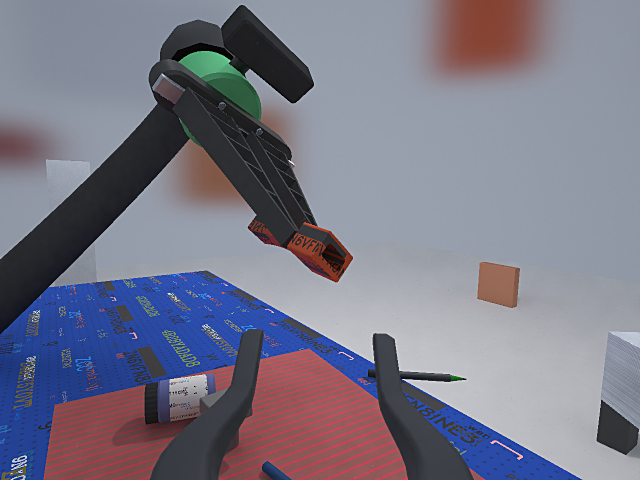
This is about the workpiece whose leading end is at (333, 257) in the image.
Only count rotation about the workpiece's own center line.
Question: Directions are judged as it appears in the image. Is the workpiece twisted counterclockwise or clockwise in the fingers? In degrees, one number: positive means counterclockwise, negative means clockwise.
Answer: -15.2
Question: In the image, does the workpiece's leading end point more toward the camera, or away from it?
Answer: Toward
